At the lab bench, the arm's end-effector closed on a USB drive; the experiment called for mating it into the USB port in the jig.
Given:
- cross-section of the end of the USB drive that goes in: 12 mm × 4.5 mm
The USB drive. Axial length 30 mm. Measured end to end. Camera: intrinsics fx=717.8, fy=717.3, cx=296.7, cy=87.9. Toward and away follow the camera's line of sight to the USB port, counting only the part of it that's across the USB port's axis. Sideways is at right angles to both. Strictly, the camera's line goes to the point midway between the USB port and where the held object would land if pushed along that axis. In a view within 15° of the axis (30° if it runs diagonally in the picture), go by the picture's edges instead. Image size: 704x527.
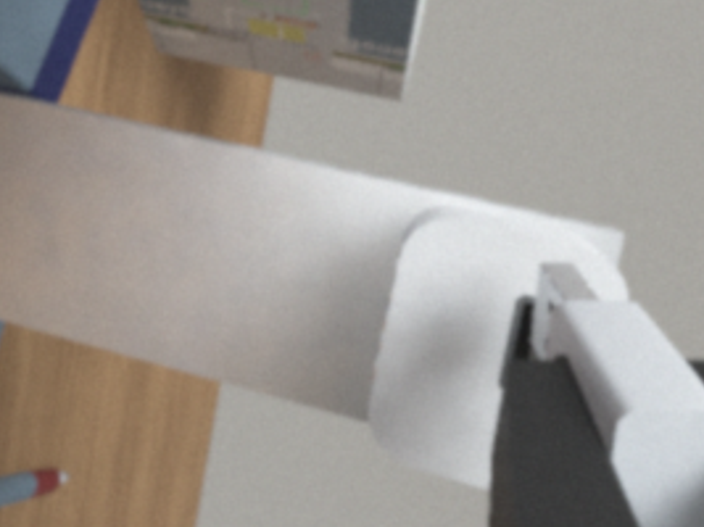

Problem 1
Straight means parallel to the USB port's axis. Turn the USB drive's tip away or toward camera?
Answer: away
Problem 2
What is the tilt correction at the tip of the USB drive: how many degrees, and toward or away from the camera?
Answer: 18.5° away from the camera
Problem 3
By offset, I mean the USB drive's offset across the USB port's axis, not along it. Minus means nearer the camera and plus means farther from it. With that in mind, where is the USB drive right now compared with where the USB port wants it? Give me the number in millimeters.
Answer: -6.8 mm
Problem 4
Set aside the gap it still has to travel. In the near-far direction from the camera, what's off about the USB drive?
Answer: It's too near the camera.
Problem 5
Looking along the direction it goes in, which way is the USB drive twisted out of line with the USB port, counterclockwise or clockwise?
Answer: It's twisted 10.4° counterclockwise out of line.
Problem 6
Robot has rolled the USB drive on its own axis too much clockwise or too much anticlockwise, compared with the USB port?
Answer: anticlockwise
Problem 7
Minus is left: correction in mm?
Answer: -5.3 mm
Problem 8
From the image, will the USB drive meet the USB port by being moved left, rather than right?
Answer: Yes
